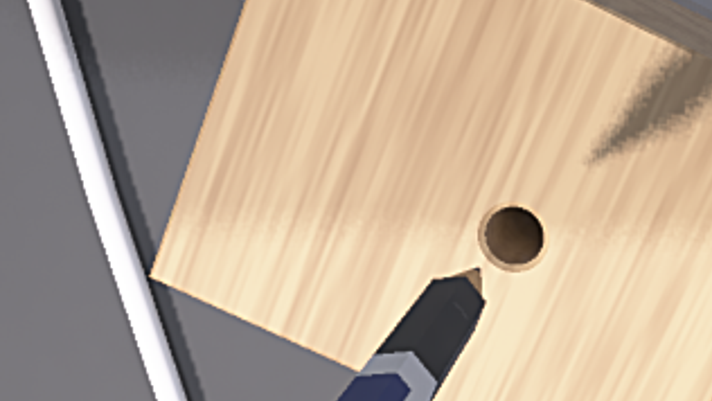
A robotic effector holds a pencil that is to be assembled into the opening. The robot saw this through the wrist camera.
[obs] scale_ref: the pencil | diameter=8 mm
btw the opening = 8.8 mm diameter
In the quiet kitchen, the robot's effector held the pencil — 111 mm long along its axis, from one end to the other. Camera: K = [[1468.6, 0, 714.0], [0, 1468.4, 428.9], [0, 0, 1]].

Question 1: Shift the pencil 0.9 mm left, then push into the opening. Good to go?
No. That move goes the wrong way. Move the pencil 0.9 mm right. Then slide it straight in.
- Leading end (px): [478, 270]
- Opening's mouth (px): [513, 237]
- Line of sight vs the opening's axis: 16°
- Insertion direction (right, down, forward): [0.04, -0.33, 0.94]
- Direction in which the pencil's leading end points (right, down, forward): [0.02, -0.35, 0.94]
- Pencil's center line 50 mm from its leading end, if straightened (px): [379, 386]
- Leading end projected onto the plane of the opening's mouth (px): [507, 235]
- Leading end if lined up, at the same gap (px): [484, 272]
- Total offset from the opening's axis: 0.9 mm
